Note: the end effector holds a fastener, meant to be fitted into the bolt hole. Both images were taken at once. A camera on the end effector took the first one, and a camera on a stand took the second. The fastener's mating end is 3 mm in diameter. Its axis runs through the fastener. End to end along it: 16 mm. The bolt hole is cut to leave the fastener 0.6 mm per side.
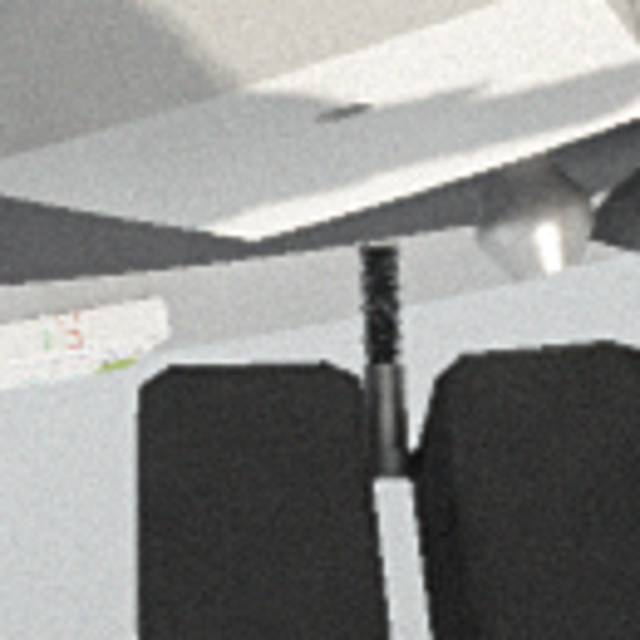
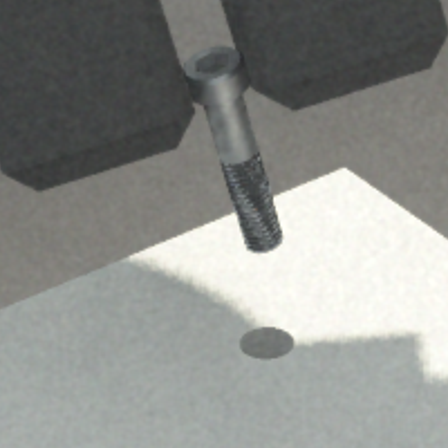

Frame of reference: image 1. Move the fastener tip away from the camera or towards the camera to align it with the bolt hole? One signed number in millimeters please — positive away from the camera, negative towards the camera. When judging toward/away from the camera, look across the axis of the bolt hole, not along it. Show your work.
Image 1: tip at (378, 245), bolt hole at (344, 112)
Image 2: tip at (264, 242), bolt hole at (266, 343)
Let g be the gap along the axis, d the offset away from image 1's camera, and s the offset to the right in image 1
s ≈ -0.1 mm
In image 1 it looks 9.5 mm out along the axis: 0.98 g + 0.19 d = 9.5
In image 2 it looks 7.4 mm out along the axis: 0.81 g - 0.55 d + 0.21 s = 7.4
Solving: g = 9.6 mm, d = 0.6 mm
So: -0.6
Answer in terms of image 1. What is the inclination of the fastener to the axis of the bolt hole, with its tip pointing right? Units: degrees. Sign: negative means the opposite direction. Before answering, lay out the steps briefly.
Tip at (378, 245)
10 mm back along its center line: (384, 390)
If it were straight, that would be at (415, 385)
The difference has a component of 31.3 px left
At about 15.45 px/mm, that's 31.3 / 15.45 = 2.0 mm
Its tail end leans asin(2.0 / 10) = 12° that way, so its tip points right
So: 12
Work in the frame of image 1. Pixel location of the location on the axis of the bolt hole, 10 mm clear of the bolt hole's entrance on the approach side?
(380, 250)
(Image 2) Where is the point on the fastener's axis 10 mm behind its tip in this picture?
(232, 133)
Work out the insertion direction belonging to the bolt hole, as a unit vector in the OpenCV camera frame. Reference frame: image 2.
[0.01, 0.82, 0.57]
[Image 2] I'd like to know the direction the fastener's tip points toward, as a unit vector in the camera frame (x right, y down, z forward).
[0.20, 0.76, 0.62]
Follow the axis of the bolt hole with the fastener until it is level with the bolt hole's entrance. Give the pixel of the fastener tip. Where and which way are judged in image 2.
(268, 347)
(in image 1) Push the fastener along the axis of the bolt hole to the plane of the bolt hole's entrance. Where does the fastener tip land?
(343, 114)
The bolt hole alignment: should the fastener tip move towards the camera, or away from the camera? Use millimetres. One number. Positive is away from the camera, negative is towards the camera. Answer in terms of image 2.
0.6
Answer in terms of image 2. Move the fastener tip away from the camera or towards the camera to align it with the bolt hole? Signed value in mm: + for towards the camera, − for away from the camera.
-0.6
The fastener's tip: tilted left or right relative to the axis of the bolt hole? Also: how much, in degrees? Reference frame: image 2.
11° right
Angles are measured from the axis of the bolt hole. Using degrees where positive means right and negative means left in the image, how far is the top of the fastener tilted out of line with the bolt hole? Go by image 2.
-11°
